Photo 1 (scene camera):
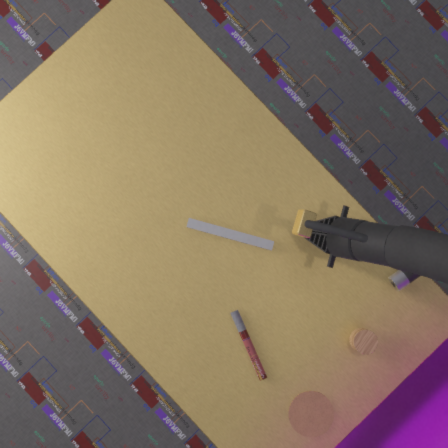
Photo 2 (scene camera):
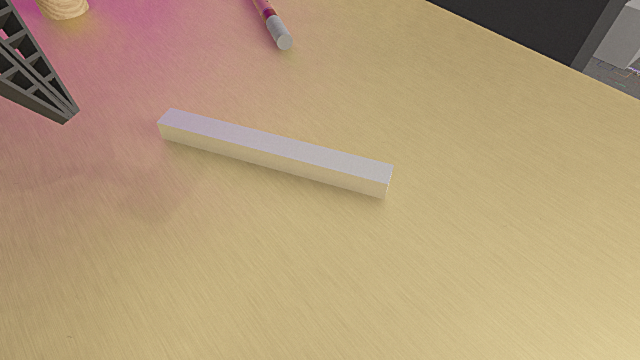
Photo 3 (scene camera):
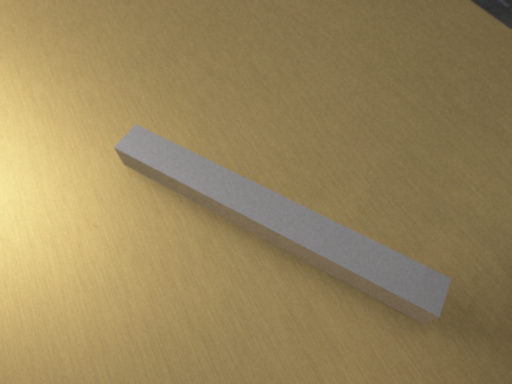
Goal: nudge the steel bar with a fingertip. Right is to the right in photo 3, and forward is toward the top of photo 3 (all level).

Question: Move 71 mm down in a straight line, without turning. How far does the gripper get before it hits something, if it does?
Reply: About 33 mm
